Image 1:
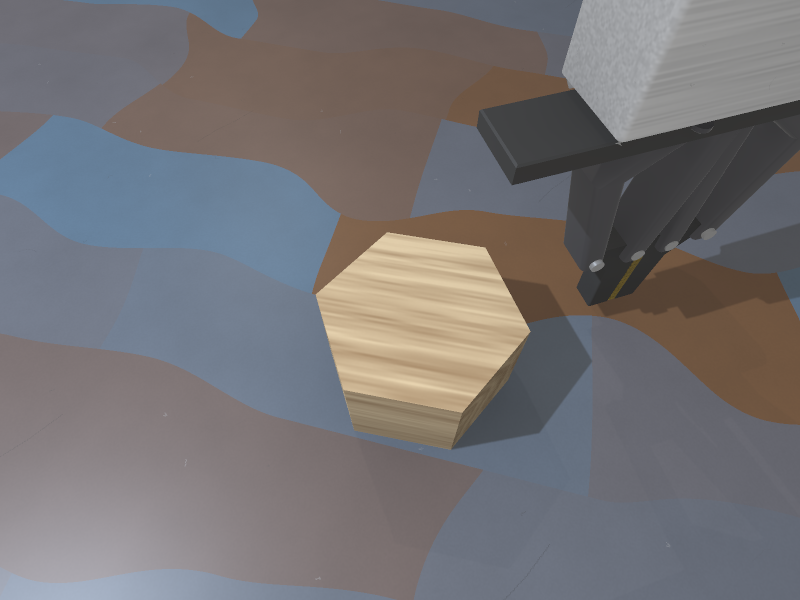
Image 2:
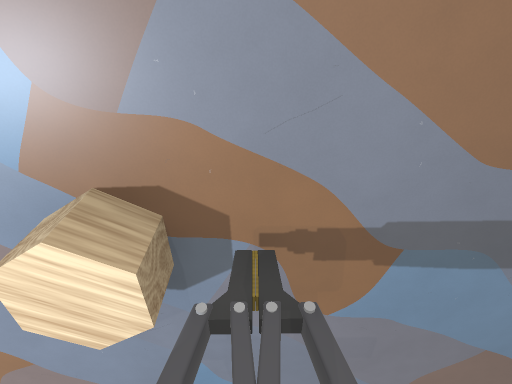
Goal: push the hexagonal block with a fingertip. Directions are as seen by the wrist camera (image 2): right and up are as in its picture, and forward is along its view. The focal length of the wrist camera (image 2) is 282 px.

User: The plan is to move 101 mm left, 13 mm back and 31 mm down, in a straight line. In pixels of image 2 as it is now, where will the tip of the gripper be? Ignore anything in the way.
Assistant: (40, 329)

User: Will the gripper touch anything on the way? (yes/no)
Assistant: yes
